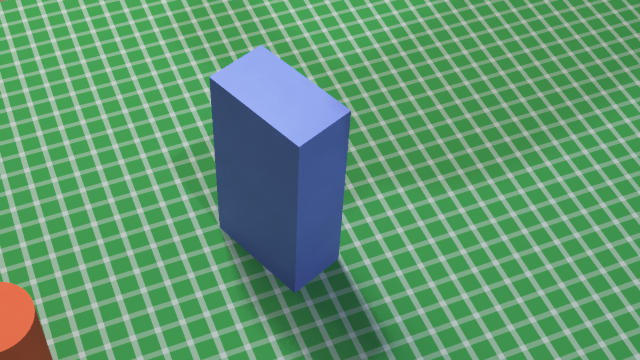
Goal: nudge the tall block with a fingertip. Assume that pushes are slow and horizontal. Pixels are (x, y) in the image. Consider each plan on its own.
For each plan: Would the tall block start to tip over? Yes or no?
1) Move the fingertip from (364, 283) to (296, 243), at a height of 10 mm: No
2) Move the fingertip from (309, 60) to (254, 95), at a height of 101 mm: Yes
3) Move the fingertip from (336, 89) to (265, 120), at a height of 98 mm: Yes
